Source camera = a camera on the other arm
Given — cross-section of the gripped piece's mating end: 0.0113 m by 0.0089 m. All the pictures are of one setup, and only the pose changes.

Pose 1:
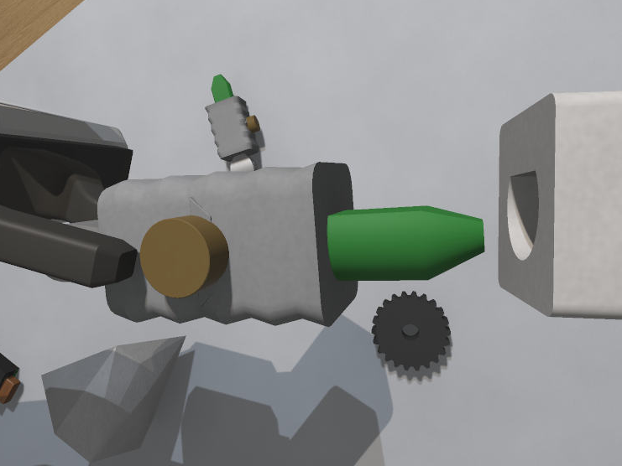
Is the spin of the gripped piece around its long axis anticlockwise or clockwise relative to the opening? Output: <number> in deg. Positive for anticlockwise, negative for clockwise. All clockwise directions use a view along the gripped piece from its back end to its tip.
-4

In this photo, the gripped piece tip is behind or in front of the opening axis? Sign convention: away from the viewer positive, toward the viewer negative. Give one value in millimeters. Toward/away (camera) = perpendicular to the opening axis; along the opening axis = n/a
+3.9

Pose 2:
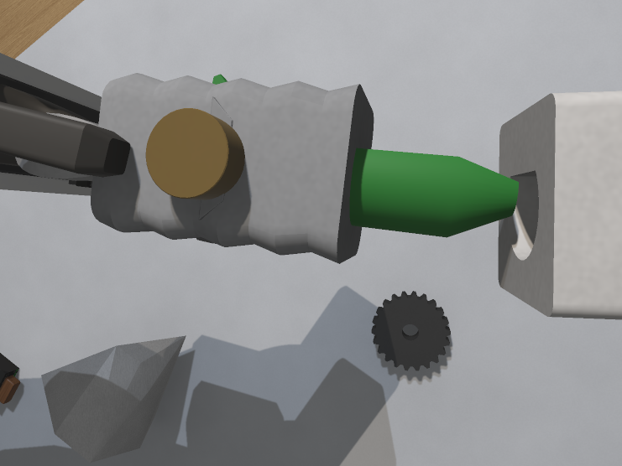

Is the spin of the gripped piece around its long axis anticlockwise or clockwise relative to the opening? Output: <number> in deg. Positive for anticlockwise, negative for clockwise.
+1

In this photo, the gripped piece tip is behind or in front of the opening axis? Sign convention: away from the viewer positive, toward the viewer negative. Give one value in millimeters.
+1.2

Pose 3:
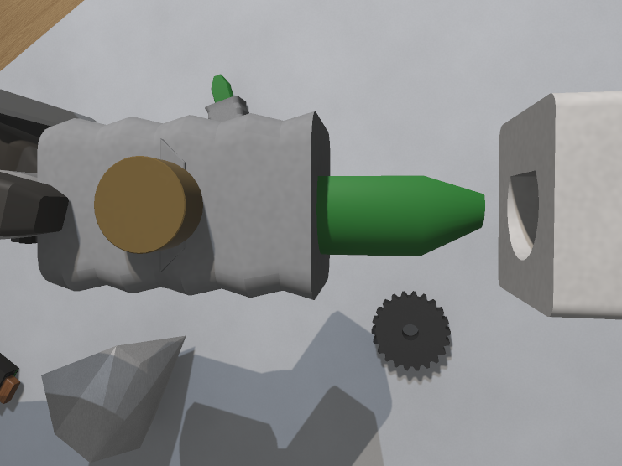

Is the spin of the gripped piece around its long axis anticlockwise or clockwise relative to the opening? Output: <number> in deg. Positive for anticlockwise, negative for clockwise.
0

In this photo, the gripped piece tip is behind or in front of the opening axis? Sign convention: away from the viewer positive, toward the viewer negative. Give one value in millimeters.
-0.3

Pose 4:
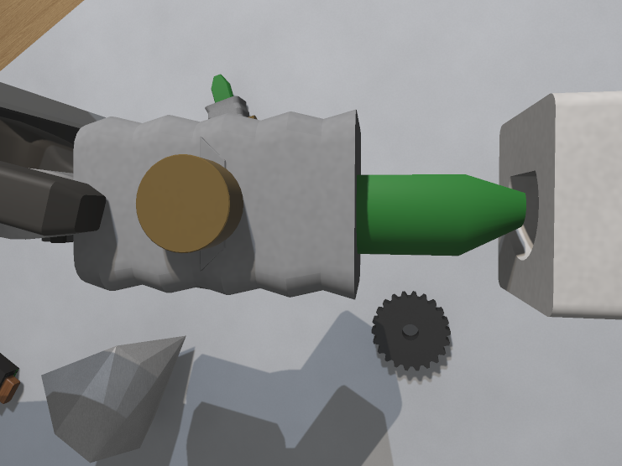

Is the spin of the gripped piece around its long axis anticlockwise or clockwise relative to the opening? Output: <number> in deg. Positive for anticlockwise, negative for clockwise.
0

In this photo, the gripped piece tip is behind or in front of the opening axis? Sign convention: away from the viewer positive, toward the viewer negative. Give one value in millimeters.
0.0

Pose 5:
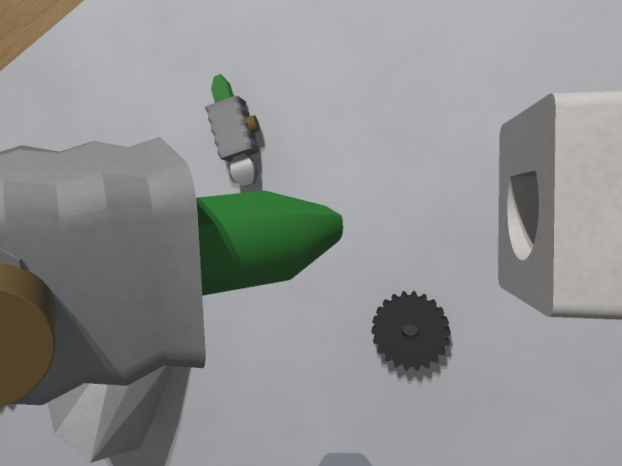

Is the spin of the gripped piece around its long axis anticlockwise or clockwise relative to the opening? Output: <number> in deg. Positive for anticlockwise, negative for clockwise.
-18

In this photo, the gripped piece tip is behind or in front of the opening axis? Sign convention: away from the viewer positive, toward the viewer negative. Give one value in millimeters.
-1.5

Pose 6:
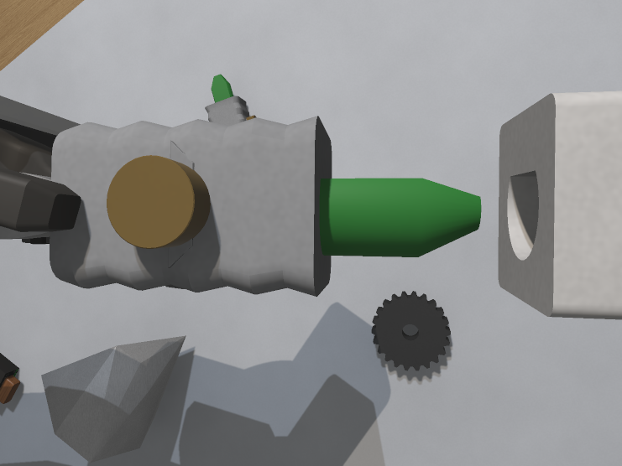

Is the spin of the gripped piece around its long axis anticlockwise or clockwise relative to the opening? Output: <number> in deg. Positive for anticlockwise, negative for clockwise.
+2

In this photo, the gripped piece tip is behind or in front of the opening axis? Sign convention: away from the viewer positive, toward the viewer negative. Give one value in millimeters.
+1.9

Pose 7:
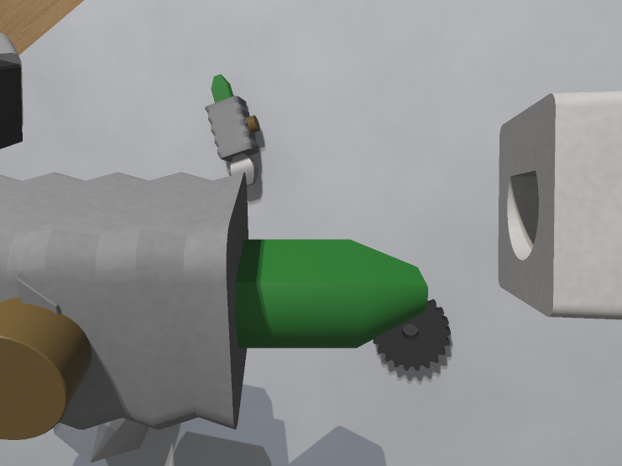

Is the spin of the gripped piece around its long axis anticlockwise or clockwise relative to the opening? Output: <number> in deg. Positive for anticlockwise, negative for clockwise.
-20

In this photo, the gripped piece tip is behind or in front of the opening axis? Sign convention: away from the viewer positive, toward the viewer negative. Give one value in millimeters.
-7.7

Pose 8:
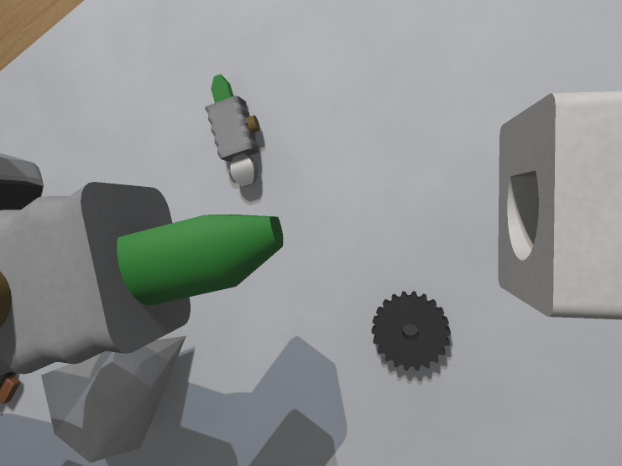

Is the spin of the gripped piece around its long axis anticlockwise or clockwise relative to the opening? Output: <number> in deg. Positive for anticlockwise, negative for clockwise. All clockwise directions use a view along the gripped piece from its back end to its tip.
+1

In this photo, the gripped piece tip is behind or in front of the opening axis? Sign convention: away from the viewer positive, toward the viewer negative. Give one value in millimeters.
-1.1
